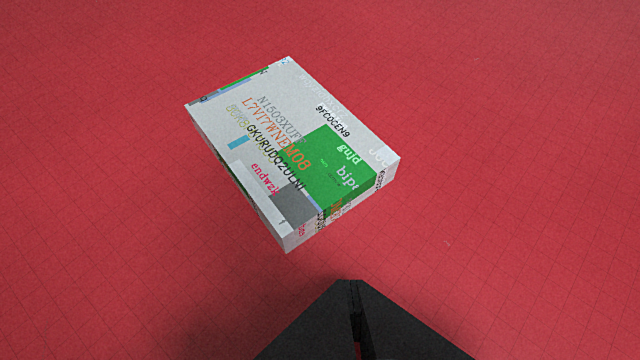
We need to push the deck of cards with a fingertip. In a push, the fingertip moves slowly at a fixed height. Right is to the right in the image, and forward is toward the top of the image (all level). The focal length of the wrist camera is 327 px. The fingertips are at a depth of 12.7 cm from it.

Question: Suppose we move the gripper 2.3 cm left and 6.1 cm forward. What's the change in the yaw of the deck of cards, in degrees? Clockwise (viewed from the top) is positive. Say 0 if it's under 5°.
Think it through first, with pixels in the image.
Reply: The push goes from (349, 291) to (295, 162).
In the image, it goes mostly up.
The center of mass is at (287, 141).
The push's line passes through the center of mass.
Pushing up, through the center of mass, slides it with almost no turn.
Answer: 0
